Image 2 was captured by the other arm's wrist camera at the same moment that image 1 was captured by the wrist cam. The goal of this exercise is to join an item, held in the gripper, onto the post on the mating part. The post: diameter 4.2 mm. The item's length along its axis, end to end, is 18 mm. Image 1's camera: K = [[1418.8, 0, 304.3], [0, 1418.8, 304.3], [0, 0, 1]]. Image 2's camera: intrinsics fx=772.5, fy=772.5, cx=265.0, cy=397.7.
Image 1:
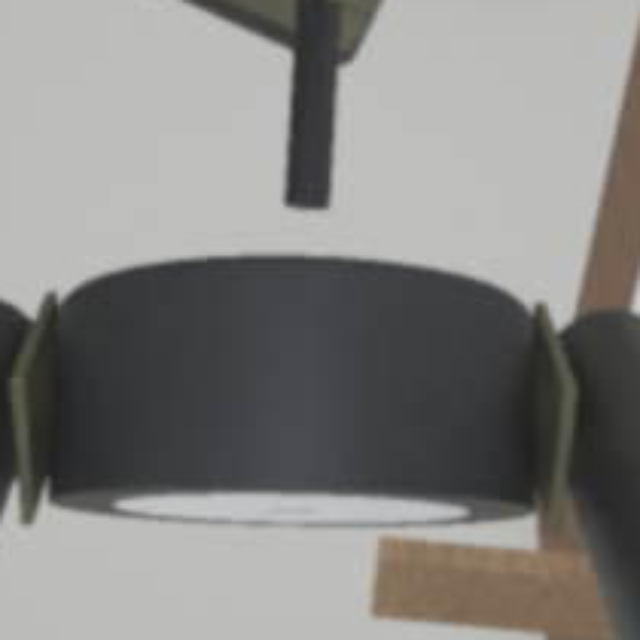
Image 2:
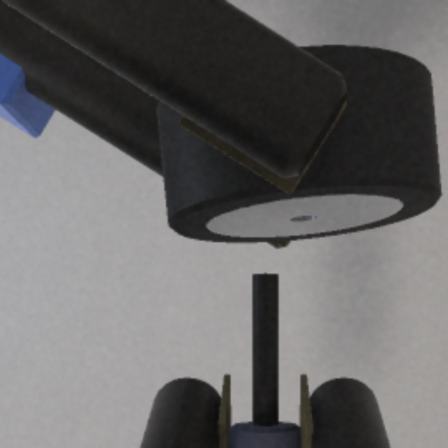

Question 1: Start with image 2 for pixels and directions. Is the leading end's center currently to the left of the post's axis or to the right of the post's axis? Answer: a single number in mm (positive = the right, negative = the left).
+6
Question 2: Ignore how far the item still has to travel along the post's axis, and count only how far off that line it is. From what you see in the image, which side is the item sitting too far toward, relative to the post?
The right
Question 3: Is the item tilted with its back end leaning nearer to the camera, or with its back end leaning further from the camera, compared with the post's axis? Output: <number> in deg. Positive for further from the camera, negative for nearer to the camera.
+2
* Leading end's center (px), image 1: x=295, y=311
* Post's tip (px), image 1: x=307, y=205
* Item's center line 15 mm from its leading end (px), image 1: x=292, y=476
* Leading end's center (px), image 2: x=304, y=218
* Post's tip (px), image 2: x=265, y=274
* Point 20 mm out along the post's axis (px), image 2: x=265, y=145
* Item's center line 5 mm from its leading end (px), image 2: x=301, y=186
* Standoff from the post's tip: 9 mm
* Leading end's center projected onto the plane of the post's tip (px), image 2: x=303, y=274
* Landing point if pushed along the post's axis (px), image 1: x=301, y=218
